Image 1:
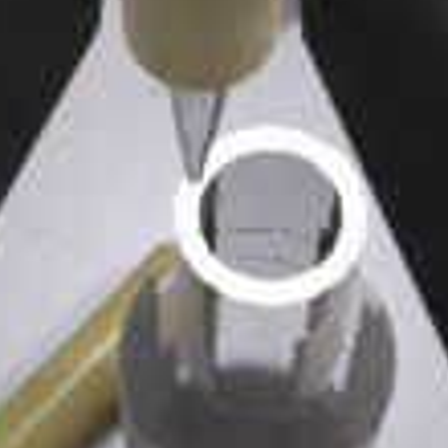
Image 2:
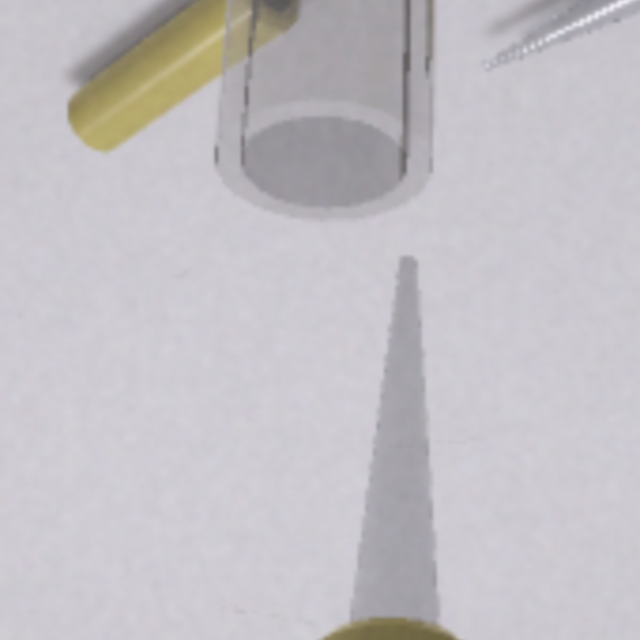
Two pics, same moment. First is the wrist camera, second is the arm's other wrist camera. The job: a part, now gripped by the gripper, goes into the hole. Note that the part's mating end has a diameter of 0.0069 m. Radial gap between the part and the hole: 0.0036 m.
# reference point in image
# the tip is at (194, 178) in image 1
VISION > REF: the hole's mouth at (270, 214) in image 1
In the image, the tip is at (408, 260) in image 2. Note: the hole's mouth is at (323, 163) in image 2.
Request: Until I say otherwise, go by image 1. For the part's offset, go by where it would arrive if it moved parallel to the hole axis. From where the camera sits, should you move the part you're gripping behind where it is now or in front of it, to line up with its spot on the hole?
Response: Behind
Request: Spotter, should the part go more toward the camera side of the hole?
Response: No
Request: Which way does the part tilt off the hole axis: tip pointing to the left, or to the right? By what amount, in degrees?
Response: 1 degree left
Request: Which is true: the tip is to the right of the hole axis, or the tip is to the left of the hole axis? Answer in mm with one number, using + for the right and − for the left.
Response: -7.3
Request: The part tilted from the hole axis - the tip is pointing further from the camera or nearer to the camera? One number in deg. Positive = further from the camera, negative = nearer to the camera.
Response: 4
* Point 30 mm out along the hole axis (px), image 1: (283, 75)
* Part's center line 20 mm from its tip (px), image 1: (197, 95)
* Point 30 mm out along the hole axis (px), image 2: (309, 484)
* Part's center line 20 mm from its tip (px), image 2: (400, 474)
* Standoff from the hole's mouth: 10.0 mm
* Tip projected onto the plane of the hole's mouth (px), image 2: (410, 160)
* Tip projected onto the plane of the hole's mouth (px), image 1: (194, 220)
